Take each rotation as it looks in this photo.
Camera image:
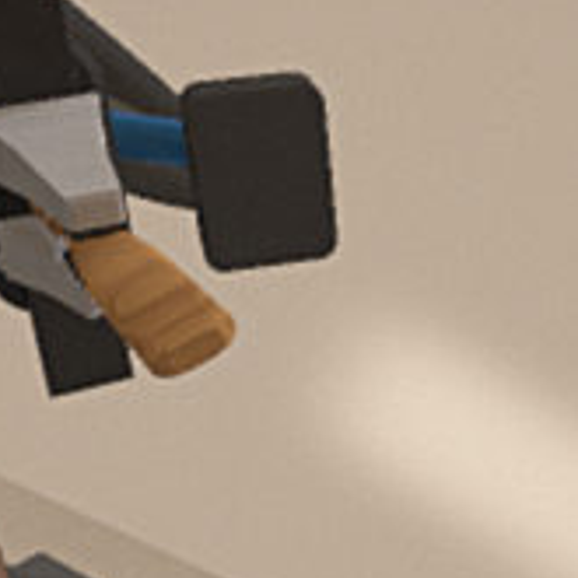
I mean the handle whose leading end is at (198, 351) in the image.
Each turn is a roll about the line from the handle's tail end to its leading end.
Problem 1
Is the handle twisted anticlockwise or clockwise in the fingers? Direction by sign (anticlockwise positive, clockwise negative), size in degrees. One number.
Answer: +17

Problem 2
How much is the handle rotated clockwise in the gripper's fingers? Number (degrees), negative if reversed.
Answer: -17
